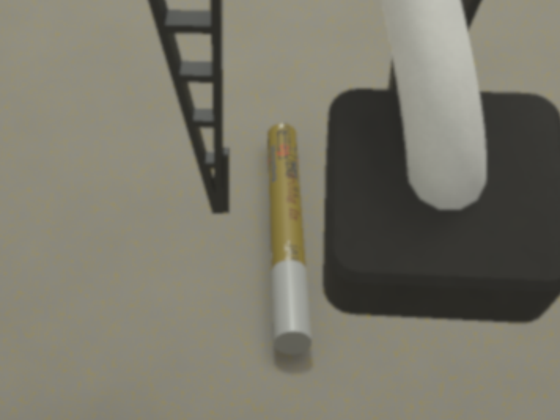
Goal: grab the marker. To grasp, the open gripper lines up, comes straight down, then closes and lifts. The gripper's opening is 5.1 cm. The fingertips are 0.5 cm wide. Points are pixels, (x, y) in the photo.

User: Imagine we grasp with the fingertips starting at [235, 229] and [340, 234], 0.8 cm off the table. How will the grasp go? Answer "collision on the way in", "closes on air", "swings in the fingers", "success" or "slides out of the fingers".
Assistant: success
